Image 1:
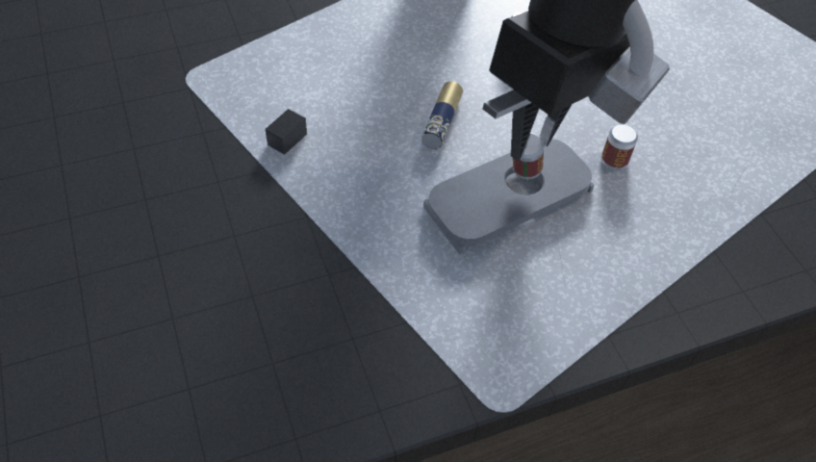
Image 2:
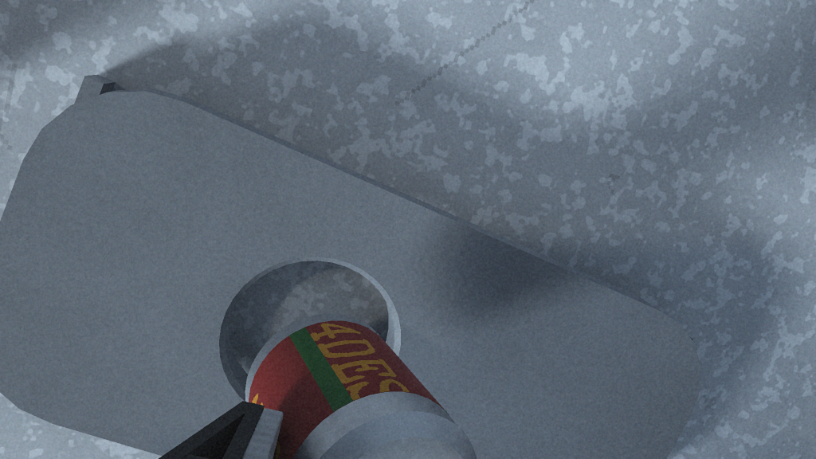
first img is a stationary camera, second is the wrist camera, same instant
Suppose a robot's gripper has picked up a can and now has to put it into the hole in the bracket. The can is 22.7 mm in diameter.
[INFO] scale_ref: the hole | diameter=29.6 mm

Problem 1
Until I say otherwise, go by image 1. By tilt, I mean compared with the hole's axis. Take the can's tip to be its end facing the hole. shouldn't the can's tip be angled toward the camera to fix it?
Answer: yes

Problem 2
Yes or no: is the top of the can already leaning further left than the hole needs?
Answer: yes
